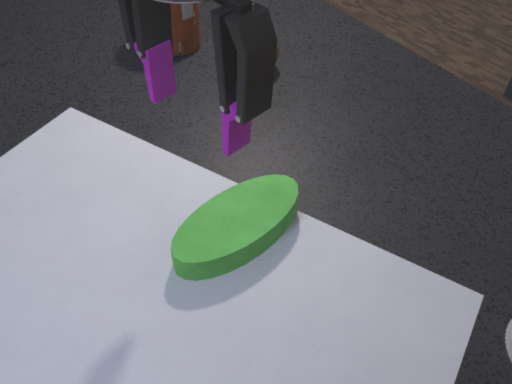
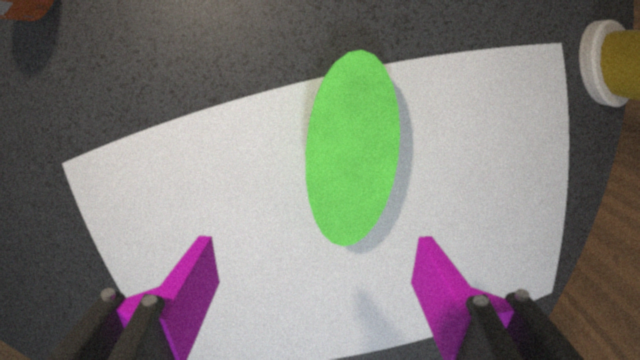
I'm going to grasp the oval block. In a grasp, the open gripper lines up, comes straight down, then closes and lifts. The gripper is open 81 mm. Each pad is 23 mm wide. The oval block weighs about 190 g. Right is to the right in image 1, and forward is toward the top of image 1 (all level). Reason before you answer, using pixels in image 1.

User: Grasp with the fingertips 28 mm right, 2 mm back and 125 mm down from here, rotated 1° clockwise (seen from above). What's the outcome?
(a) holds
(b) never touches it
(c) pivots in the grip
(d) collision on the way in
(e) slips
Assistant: Open fingertips: (207, 201) and (264, 249)
Their height above the table: 10 mm
Way in: clear.
The fingers overlap it by 18 mm from their tips.
Width at the pads: 65 mm
Once gripped, the pads press on it head-on.
Weight: about 190 g
Center of mass: (238, 224), 1 mm horizontally from the middle of where it's gripped
The pads can hold that.
Answer: a
